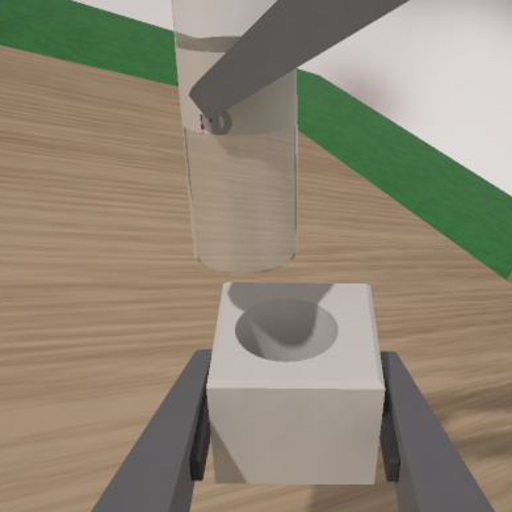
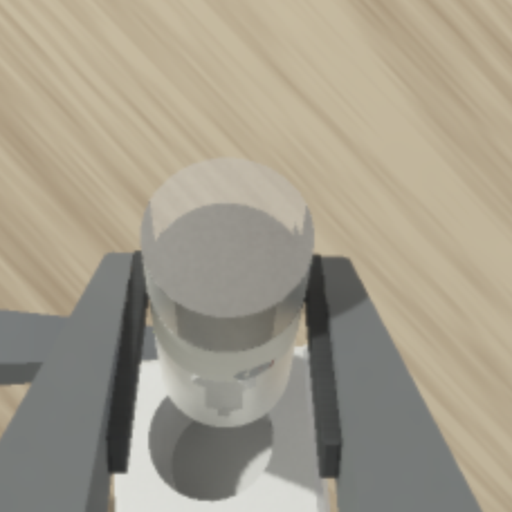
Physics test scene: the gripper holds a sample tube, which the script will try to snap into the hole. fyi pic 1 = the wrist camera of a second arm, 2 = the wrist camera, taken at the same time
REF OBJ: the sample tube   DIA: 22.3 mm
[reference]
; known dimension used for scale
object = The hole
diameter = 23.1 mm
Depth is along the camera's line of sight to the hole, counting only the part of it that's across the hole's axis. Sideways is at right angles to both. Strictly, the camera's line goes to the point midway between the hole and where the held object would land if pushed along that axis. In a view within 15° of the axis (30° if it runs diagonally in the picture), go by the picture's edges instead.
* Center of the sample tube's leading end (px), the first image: (246, 254)
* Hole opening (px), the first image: (286, 328)
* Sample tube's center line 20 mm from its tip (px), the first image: (242, 163)
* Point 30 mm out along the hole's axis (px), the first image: (286, 208)
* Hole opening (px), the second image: (210, 437)
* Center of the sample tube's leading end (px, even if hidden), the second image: (225, 365)
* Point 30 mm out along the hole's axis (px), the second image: (183, 398)
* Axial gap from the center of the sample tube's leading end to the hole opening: 16.0 mm
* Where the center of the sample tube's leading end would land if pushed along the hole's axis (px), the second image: (236, 388)
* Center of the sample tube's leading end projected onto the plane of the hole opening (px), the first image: (249, 313)
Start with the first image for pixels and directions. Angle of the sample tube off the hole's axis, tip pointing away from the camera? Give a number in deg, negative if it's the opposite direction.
-8
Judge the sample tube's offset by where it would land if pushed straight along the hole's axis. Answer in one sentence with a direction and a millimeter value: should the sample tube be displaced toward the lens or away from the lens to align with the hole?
It should be displaced 5.8 mm toward the lens.
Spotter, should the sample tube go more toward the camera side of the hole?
Yes
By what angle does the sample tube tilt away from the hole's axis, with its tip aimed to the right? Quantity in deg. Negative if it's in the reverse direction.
+1
